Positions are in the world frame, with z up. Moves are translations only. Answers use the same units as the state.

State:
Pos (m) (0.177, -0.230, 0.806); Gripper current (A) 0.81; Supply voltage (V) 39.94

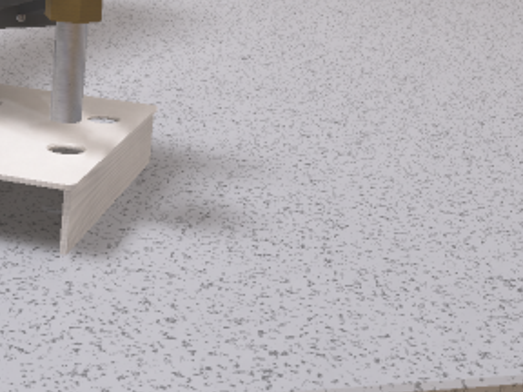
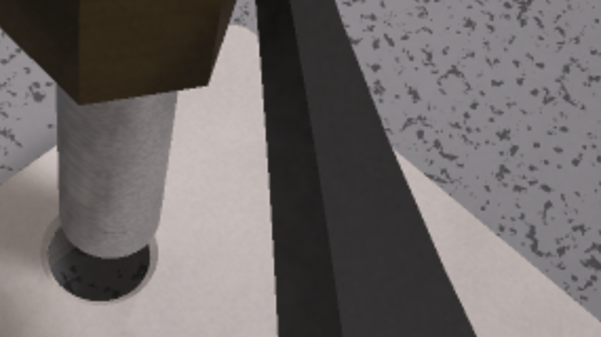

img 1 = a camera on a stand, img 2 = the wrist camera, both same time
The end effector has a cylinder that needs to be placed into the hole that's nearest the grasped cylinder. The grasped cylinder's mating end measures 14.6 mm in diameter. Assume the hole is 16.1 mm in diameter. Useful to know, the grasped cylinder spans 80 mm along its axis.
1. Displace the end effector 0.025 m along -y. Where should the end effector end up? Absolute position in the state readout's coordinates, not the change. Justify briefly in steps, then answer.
Now at (0.177, -0.230, 0.806)
Move by (0.000, -0.025, 0.000)
x: 0.177 + 0.000 = 0.177
y: -0.230 - 0.025 = -0.255
z: 0.806 + 0.000 = 0.806
Answer: (0.177, -0.255, 0.806)

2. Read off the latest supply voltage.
39.94 V

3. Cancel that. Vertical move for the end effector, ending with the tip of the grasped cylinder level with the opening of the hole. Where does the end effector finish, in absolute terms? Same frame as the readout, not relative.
(0.177, -0.230, 0.792)
